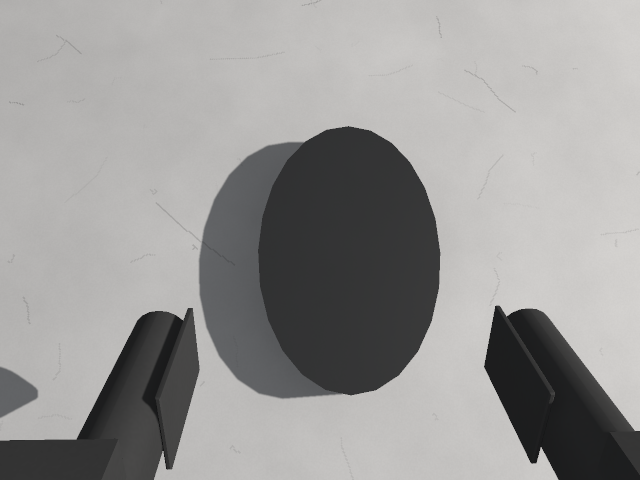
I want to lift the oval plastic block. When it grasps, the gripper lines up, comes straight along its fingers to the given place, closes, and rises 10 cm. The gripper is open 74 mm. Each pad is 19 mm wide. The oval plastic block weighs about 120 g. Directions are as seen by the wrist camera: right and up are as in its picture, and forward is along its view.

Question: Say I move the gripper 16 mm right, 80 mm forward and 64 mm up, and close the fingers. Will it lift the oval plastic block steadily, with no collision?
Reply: No

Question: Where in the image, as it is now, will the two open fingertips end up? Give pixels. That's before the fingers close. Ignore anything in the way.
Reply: (283, 144) and (463, 144)

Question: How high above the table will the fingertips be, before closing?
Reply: 44 mm
